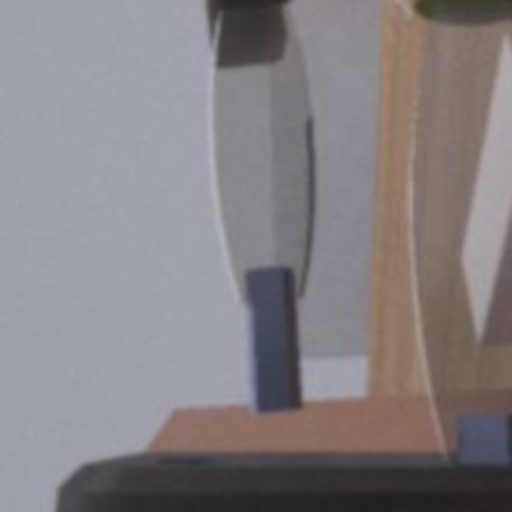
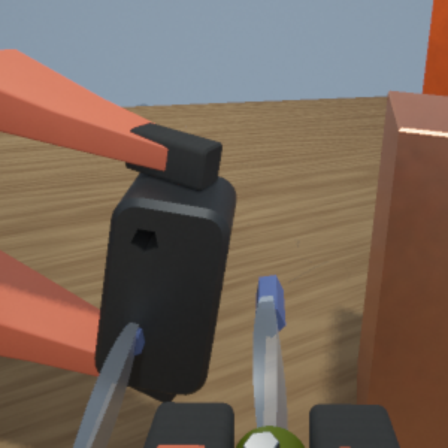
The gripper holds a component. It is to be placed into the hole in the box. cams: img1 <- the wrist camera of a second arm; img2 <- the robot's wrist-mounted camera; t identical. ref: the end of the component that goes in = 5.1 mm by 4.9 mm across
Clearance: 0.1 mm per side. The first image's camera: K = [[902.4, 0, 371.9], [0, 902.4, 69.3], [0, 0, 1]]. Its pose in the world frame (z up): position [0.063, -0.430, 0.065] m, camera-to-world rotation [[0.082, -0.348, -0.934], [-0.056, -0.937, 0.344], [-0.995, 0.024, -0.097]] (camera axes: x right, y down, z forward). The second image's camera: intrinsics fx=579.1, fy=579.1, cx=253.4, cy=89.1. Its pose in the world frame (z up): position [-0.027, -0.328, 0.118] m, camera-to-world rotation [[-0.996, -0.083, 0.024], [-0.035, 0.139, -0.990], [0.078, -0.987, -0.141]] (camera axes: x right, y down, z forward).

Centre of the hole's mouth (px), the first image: [190, 461]
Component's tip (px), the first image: [276, 412]
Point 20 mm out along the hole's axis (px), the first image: [208, 178]
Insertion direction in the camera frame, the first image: [0.00, 0.94, -0.35]
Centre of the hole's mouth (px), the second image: [145, 241]
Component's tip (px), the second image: [269, 286]
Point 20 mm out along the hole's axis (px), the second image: [116, 298]
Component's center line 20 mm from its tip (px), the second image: [269, 344]
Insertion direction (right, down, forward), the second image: [0.04, -0.19, 0.98]
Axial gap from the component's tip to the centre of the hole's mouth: 3 mm
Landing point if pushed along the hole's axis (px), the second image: [269, 278]
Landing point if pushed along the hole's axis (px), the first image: [275, 446]

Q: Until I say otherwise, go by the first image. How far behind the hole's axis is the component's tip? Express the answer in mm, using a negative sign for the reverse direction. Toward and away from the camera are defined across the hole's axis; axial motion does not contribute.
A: 24

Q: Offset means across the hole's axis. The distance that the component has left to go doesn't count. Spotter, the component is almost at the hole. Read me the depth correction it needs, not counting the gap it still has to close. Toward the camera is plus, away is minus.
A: +24 mm

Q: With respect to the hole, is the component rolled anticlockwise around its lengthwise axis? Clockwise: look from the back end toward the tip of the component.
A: Yes

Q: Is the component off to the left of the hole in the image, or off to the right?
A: It's off to the right.

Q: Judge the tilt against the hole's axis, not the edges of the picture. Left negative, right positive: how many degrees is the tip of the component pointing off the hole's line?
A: 5°
